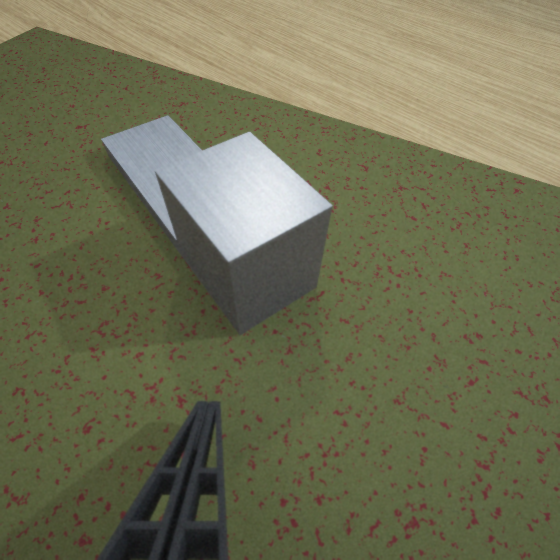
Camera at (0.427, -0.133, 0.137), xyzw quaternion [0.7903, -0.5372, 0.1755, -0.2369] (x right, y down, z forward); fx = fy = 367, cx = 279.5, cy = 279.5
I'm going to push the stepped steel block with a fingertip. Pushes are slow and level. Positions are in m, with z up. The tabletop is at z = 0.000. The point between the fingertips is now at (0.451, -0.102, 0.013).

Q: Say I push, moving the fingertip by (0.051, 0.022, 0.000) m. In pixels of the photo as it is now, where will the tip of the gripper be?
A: (218, 269)

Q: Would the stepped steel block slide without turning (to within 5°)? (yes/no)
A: no

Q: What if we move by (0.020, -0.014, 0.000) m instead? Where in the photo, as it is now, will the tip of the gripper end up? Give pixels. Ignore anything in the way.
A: (271, 367)

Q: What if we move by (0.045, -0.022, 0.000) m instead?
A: (315, 315)
